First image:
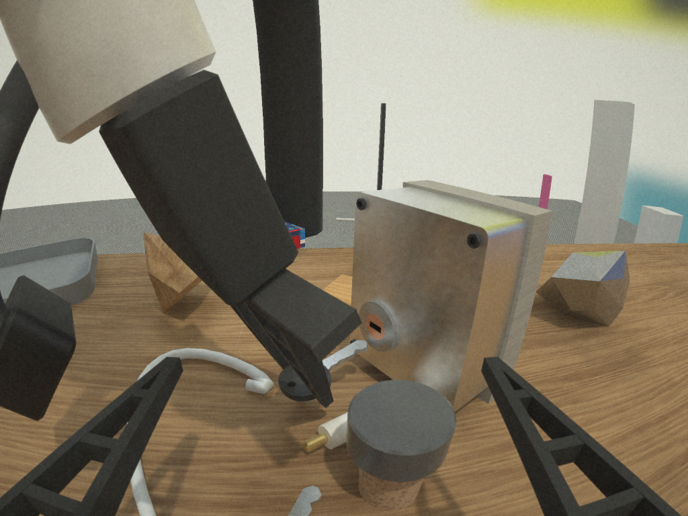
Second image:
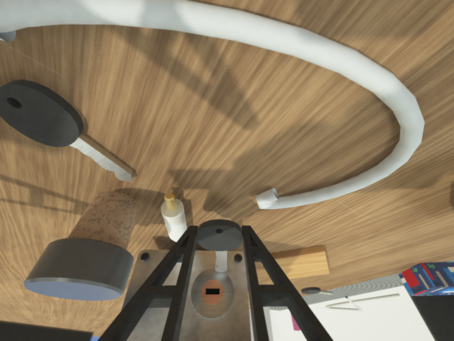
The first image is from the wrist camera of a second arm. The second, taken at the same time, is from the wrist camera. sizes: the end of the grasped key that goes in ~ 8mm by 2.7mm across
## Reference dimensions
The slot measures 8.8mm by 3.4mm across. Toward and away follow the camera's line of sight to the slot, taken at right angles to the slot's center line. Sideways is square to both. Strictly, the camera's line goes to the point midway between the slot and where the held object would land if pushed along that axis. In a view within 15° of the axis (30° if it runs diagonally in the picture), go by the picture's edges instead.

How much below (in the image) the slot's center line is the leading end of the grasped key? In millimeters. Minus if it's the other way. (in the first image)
6
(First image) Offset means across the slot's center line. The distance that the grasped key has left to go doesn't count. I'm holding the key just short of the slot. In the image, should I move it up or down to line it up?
up
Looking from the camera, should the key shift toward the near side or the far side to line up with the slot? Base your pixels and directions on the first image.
Near side
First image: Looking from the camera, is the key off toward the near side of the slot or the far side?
Far side
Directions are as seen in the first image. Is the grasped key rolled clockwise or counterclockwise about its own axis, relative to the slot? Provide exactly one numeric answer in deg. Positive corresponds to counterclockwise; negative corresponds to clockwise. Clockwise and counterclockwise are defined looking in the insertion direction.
0
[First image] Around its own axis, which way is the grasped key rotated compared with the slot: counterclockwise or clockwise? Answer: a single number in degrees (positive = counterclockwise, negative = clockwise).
0
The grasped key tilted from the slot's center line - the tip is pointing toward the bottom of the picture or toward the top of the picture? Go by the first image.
up
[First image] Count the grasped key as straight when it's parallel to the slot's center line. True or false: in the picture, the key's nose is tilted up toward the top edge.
True
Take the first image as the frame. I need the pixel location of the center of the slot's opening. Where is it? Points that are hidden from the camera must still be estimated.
(375, 327)
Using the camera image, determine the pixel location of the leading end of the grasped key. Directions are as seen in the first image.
(365, 343)
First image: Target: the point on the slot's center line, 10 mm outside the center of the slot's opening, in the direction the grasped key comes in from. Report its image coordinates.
(360, 333)
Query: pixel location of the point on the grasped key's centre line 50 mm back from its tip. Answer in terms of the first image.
(288, 389)
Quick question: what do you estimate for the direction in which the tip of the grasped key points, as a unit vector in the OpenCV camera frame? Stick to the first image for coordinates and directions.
[0.76, -0.33, 0.56]
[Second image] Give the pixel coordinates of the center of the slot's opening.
(212, 291)
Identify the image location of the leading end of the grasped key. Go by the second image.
(220, 270)
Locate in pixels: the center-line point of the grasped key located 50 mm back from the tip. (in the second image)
(219, 225)
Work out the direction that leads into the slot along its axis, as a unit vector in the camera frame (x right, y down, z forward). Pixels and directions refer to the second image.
[-0.06, 0.69, 0.72]
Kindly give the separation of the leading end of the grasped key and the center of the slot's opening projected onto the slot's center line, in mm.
1 mm
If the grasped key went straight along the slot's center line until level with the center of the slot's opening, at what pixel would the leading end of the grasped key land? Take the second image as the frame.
(220, 270)
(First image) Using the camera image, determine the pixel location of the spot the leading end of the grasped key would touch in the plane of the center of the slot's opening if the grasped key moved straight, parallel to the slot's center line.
(367, 342)
